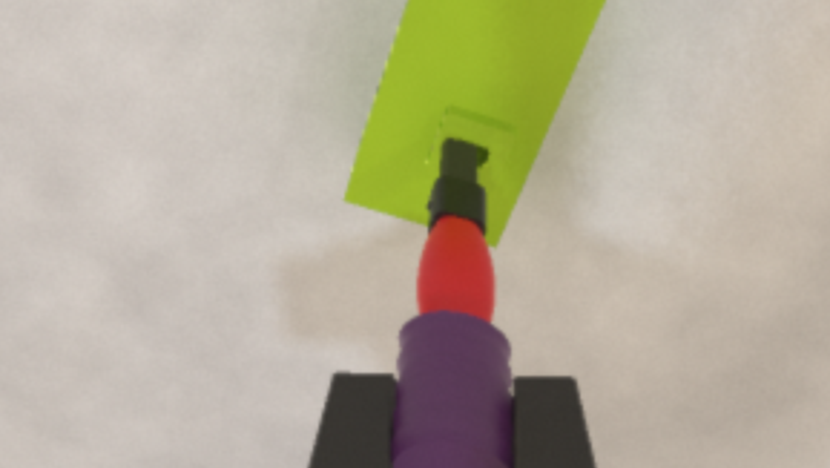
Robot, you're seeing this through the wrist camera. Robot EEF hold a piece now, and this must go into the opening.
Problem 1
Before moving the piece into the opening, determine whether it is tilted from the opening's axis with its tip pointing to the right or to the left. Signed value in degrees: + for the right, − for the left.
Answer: -3

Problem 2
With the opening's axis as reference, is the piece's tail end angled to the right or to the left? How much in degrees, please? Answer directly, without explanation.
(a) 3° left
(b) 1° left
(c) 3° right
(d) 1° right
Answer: c

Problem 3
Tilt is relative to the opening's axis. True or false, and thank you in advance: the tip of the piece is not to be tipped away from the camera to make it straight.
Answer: True

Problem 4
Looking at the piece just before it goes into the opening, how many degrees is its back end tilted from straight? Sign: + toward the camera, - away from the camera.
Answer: +2°

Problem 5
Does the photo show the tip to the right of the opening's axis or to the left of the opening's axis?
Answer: left

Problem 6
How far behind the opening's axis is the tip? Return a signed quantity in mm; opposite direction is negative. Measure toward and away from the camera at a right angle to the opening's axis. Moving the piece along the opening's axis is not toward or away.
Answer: -1.8

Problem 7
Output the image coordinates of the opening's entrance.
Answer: [469, 153]

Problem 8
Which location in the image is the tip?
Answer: [458, 149]

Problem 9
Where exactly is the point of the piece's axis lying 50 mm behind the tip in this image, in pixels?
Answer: [455, 305]

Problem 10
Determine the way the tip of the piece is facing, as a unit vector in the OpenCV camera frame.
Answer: [0.01, -0.68, 0.73]

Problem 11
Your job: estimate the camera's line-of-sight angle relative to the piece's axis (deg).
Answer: 28°

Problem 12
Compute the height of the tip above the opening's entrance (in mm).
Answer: 2.0 mm

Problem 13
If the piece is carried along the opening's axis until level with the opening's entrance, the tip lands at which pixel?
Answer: [459, 144]
